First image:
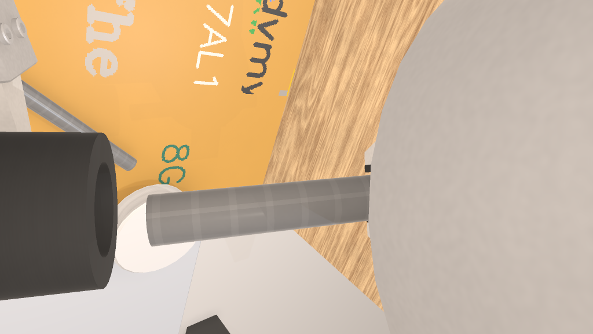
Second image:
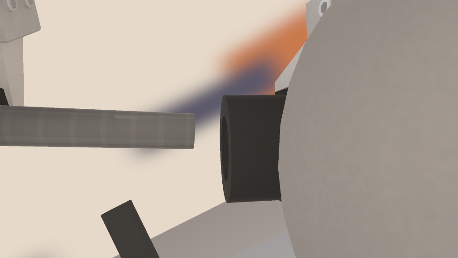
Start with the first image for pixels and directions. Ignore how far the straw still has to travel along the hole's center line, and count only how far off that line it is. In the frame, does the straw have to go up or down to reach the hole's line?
It has to go up in the frame.

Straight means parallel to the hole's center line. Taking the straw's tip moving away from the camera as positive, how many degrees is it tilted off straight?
5.5°

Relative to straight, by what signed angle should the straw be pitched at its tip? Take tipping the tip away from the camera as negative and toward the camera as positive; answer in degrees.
+5.5°

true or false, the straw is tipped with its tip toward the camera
false

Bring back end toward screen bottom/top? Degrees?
Toward screen bottom, 2.6°

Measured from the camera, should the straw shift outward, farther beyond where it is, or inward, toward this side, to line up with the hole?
Outward
